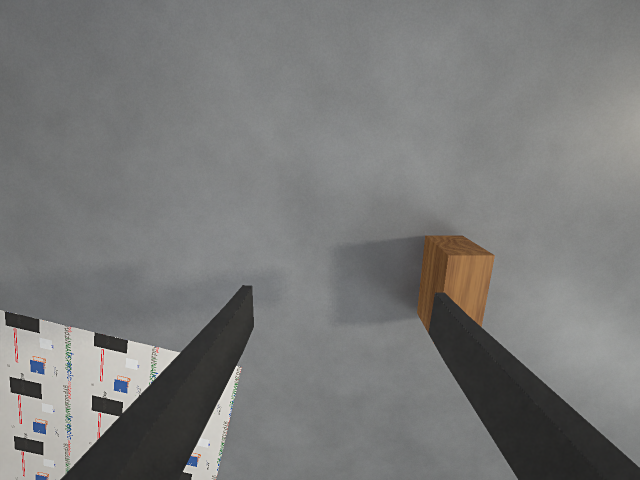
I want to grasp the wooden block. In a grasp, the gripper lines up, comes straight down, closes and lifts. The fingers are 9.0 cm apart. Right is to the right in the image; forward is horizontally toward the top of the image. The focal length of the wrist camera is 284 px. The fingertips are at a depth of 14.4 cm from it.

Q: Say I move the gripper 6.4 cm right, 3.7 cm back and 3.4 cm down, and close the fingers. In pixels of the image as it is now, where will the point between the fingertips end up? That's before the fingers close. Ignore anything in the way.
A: [436, 333]

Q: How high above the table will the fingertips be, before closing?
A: 2.1 cm

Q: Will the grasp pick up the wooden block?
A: Yes

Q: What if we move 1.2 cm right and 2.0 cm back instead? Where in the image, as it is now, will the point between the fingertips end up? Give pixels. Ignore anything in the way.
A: [364, 343]

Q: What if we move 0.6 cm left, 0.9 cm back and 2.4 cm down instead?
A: [329, 302]
